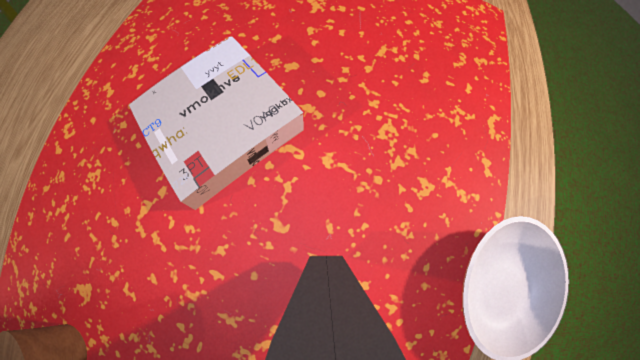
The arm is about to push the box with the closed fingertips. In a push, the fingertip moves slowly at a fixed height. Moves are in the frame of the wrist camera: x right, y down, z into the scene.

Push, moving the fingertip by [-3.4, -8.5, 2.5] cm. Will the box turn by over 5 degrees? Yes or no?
Yes

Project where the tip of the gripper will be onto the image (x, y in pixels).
[268, 110]
